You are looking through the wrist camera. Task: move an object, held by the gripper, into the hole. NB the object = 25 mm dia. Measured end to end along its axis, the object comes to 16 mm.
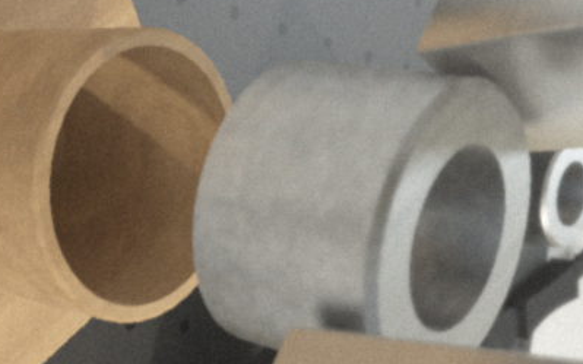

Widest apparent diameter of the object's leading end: 285 px
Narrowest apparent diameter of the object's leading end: 157 px
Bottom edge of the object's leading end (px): (254, 339)
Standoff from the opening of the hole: 15 mm

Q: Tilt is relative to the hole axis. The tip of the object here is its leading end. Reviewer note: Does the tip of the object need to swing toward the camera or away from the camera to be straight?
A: The tip needs to swing 3.9° away from the camera.

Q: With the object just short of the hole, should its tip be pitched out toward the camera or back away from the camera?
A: Back away from the camera
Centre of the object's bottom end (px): (282, 202)

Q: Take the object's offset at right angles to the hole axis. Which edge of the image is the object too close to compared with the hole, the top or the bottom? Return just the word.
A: bottom

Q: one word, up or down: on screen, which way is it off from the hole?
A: down
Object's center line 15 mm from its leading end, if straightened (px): (441, 223)
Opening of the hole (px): (147, 177)

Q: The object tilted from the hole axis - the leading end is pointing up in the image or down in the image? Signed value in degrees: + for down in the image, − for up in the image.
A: -3.8

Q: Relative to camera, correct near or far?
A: Near

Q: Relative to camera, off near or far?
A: Far
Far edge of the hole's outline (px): (230, 188)
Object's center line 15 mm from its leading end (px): (445, 236)
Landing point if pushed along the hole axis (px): (153, 186)
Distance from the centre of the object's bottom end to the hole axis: 1 mm
